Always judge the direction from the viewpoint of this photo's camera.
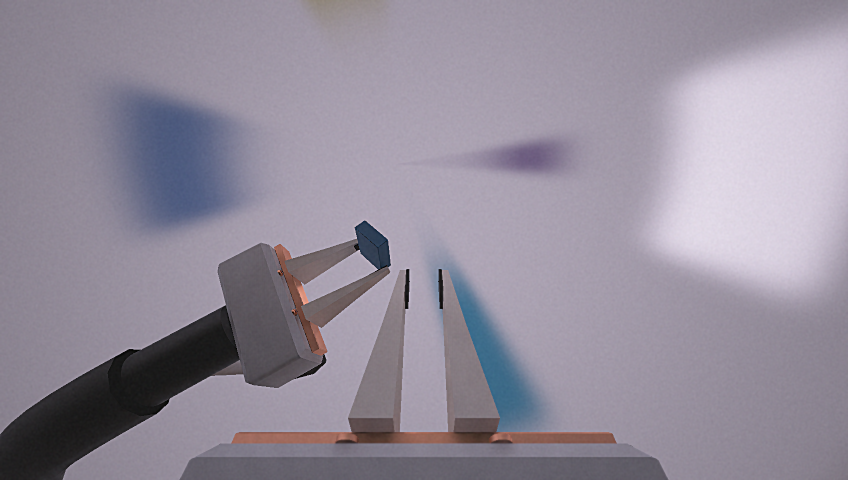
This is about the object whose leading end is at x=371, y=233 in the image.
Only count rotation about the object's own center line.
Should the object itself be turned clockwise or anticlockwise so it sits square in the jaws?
Clockwise
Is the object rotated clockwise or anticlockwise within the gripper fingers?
Anticlockwise
